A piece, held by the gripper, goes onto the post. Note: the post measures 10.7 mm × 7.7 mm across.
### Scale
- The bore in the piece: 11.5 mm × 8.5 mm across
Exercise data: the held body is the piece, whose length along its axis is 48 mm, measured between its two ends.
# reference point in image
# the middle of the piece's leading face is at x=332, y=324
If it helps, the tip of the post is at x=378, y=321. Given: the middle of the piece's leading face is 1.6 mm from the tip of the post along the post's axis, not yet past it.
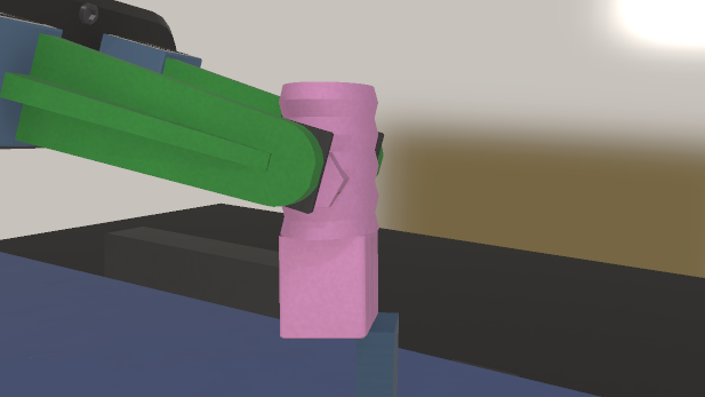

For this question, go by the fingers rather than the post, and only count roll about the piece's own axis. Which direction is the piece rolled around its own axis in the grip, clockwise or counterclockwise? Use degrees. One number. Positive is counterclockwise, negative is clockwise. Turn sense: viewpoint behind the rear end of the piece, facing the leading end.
8
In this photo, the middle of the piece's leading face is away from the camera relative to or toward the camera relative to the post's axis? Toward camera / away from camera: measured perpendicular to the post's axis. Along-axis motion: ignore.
Toward
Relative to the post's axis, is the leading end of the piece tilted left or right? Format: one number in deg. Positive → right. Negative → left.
1
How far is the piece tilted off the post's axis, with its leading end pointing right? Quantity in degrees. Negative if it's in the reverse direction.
1
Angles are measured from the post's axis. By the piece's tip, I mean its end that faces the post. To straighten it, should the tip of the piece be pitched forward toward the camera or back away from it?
The tip should be pitched back away from the camera.
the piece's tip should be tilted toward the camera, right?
no
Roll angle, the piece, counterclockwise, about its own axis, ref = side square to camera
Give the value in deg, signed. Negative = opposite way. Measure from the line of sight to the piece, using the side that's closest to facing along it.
-12
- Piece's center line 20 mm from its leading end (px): x=331, y=226
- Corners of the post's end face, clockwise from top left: x=364, y=311, x=398, y=313, x=394, y=332, x=356, y=331
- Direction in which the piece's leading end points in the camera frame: [0.01, 1.00, 0.03]
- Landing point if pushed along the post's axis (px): x=332, y=332
